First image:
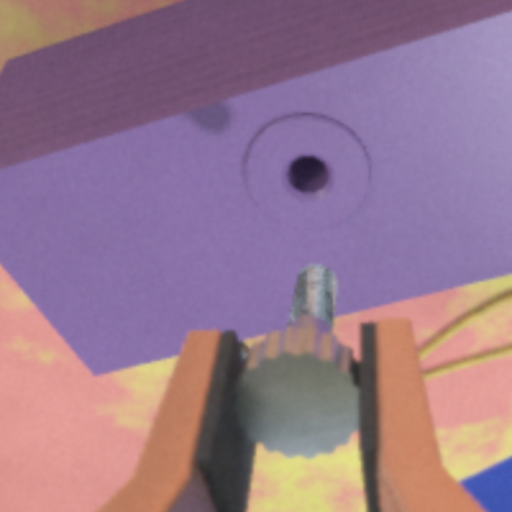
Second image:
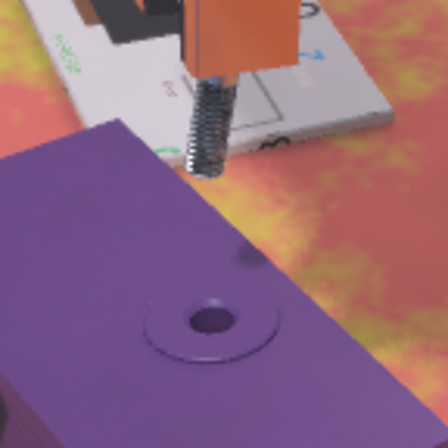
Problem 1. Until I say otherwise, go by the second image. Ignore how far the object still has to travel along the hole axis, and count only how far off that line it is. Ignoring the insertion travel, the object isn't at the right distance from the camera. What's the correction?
Move it farther from the camera.

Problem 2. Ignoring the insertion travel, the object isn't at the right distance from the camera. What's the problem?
It's too close to the camera.

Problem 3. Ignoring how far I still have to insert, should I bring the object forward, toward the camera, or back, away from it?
I should bring it back.

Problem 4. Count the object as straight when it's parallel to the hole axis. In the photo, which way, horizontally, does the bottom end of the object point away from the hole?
Left

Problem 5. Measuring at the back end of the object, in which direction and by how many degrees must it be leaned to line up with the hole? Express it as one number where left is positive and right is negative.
+13°

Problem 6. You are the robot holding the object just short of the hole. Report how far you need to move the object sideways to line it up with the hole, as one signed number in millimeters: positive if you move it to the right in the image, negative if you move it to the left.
-1.0 mm

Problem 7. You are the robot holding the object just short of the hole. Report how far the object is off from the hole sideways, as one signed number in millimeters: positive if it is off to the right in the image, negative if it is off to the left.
+1.0 mm

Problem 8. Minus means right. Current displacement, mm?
-1.0 mm

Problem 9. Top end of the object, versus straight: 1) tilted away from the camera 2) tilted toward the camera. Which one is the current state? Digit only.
1

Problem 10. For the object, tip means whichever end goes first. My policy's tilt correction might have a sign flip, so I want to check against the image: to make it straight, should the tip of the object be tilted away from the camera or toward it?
The tip should be tilted away from the camera.
